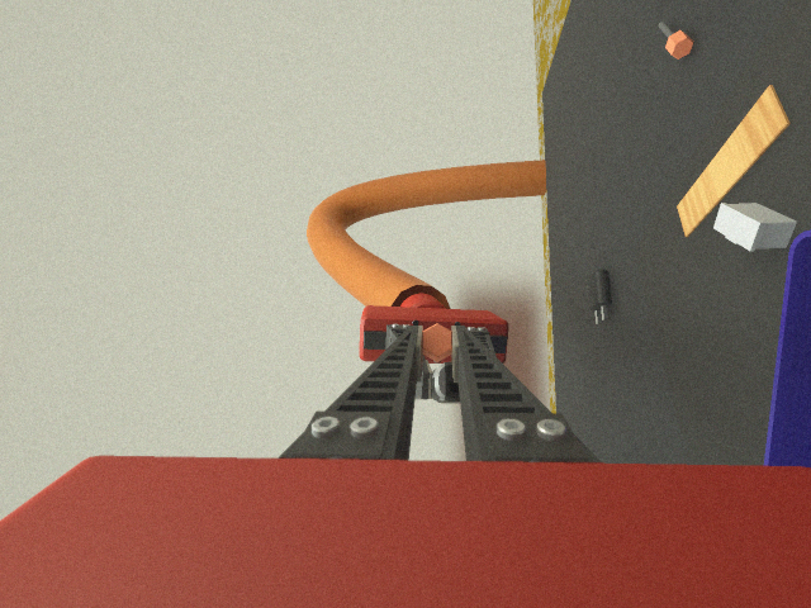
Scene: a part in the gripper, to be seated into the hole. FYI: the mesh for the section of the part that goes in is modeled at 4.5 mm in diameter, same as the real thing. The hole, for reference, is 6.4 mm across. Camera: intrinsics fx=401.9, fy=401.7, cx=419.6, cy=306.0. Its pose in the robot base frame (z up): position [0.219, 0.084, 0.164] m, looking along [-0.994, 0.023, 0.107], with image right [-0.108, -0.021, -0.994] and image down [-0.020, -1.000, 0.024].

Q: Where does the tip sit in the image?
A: x=437, y=358

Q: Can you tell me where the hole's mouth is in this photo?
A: x=454, y=387

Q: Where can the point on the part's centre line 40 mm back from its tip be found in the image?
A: x=437, y=343

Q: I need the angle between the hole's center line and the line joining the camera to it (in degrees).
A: 12°

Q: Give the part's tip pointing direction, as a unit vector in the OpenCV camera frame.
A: [0.04, 0.29, 0.96]

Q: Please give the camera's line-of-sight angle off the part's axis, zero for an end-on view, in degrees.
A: 9°

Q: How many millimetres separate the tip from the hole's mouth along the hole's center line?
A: Unclear from nearly end-on: about 0 to 14 mm. A side view would settle it.

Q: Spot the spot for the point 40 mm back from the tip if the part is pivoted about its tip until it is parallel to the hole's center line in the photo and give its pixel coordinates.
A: x=451, y=344

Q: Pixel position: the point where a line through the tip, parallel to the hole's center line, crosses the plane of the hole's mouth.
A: x=436, y=359

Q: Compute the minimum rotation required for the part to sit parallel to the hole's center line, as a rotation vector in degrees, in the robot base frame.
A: [-2, 8, -1]

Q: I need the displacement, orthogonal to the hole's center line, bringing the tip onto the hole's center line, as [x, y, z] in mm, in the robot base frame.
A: [1.6, -14.2, -9.3]

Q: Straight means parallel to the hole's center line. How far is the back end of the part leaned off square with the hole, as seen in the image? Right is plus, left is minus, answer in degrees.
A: -9°

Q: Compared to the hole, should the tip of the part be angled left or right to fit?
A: Left.

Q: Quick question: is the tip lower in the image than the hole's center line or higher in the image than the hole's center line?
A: higher

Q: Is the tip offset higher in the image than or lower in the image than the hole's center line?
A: higher

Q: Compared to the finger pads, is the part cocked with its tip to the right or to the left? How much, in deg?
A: 0°

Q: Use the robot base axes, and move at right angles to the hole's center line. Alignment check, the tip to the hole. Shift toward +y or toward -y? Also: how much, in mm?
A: -y, 14 mm

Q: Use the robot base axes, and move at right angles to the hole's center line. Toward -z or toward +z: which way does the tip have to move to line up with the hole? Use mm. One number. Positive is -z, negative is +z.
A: 9
